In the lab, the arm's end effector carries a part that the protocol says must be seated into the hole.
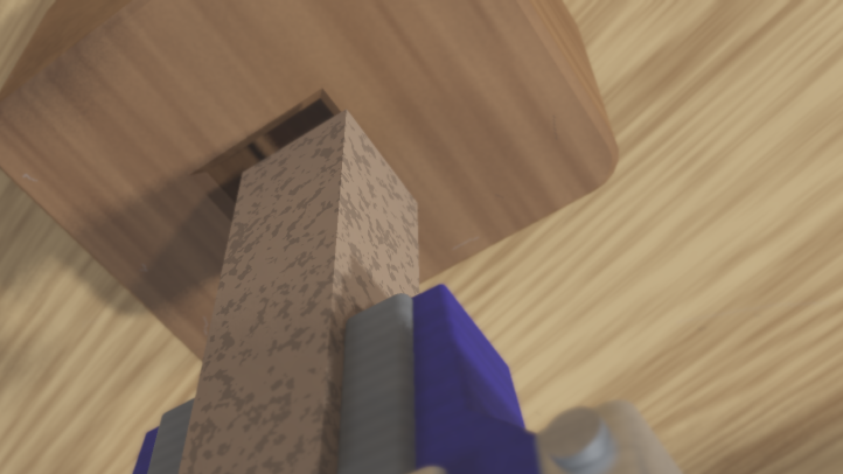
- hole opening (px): (304, 193)
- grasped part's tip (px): (330, 186)
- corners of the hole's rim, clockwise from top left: (205, 178), (319, 103), (403, 208), (291, 272)
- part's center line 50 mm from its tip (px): (306, 447)
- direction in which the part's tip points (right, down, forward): [0.06, -0.65, 0.76]
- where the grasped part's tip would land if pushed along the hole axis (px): (332, 154)
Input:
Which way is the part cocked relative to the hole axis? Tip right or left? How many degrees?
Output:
right, 1°
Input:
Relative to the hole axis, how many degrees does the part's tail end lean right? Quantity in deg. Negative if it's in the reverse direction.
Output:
-1
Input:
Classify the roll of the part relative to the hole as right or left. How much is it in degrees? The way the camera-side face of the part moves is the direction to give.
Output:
right, 1°
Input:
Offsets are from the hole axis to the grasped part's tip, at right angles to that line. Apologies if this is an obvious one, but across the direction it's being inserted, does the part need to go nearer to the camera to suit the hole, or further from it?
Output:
further
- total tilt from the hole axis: 1°
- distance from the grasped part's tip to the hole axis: 8 mm
